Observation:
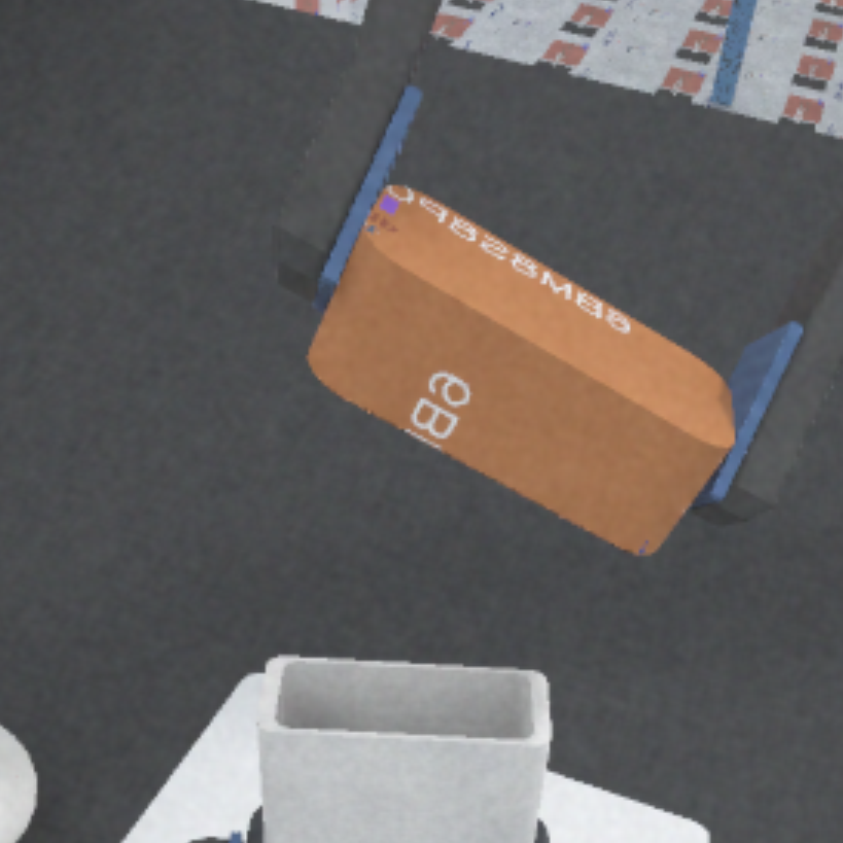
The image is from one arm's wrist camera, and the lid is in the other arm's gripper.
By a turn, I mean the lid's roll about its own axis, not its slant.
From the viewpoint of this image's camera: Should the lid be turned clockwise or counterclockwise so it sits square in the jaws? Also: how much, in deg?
1 deg counterclockwise
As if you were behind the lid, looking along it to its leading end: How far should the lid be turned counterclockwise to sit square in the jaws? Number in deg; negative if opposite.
1
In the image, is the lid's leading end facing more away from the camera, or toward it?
away
